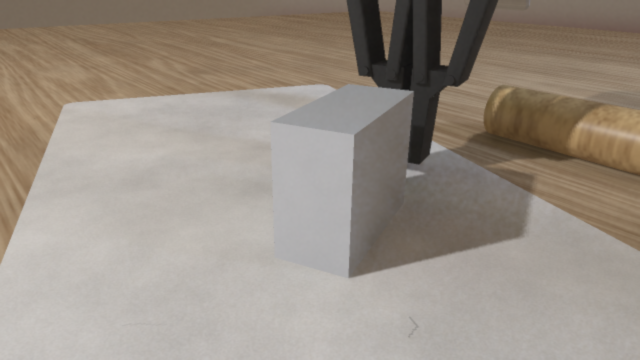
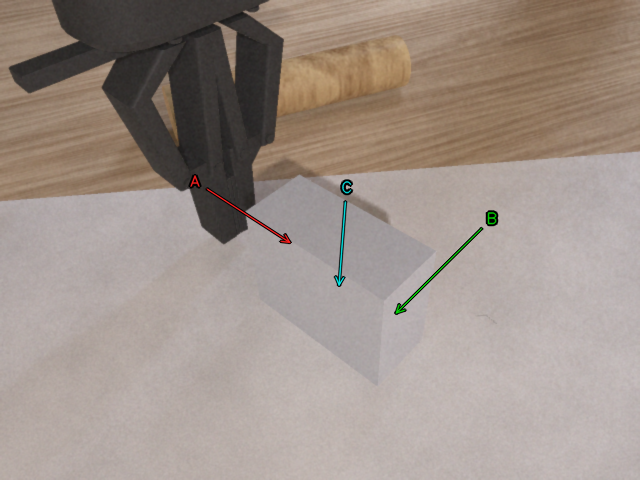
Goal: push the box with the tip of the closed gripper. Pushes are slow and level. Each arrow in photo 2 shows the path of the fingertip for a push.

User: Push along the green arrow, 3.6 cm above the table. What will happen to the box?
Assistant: It slides, and turns clockwise by about 40° (seen from above).
